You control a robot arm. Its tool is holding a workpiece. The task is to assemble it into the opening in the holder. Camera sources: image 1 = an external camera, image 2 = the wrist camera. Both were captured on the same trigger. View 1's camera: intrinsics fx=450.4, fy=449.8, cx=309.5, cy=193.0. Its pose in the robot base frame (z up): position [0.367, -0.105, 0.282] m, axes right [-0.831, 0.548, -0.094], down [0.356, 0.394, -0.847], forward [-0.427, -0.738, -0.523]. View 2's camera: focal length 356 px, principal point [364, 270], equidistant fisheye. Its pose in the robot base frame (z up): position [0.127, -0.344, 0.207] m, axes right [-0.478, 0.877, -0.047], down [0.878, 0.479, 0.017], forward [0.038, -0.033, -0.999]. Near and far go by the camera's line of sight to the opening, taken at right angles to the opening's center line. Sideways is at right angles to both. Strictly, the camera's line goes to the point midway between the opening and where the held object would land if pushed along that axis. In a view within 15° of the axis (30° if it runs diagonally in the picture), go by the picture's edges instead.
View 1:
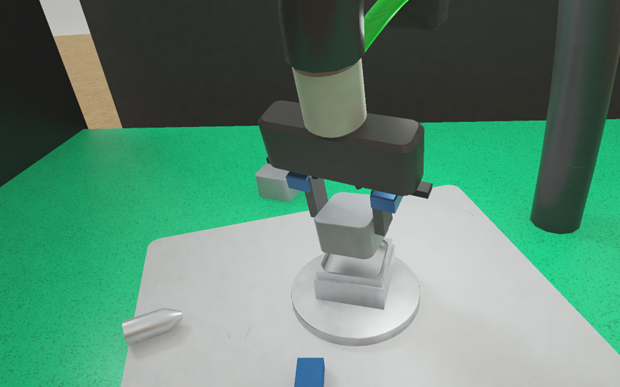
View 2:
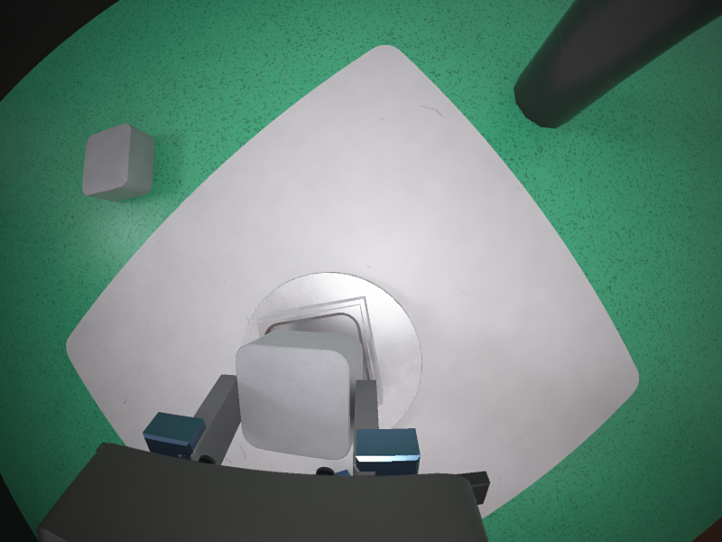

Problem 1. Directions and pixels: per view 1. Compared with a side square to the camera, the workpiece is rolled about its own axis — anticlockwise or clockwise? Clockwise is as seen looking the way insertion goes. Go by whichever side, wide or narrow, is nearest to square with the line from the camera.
clockwise

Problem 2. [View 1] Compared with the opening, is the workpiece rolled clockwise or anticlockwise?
clockwise

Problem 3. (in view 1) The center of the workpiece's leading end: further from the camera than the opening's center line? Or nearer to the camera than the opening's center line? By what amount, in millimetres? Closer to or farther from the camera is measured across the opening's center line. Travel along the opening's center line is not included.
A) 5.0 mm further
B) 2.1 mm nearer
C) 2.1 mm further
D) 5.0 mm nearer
B

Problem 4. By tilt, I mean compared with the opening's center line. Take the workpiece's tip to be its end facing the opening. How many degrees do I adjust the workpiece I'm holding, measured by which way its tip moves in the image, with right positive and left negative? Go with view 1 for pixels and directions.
-6°

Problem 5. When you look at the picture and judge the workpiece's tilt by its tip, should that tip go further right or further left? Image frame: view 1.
The tip should go further left.

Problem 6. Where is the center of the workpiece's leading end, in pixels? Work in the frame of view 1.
[355, 239]

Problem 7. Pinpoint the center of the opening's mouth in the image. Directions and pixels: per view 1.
[355, 254]

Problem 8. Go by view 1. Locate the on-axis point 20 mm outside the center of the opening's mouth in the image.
[354, 235]

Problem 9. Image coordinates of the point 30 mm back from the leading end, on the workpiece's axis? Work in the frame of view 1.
[349, 209]

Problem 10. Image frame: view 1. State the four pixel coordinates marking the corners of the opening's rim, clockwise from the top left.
[335, 234], [387, 240], [378, 277], [320, 269]

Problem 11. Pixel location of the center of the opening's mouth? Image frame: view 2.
[317, 366]

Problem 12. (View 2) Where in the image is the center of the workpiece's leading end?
[313, 380]

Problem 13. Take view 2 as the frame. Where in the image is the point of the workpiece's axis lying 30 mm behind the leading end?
[290, 404]

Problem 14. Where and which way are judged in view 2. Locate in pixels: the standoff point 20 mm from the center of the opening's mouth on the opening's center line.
[309, 378]

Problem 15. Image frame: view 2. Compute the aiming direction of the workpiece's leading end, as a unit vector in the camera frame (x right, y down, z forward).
[0.16, -0.03, 0.99]

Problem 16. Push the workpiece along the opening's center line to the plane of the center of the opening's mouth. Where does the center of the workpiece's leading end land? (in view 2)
[319, 369]

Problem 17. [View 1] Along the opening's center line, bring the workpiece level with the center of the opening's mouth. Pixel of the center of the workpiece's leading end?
[356, 255]

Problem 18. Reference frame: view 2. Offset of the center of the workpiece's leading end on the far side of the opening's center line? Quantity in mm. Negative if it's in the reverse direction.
0.7

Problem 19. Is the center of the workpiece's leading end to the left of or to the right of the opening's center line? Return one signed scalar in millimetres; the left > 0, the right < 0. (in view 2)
-2.0
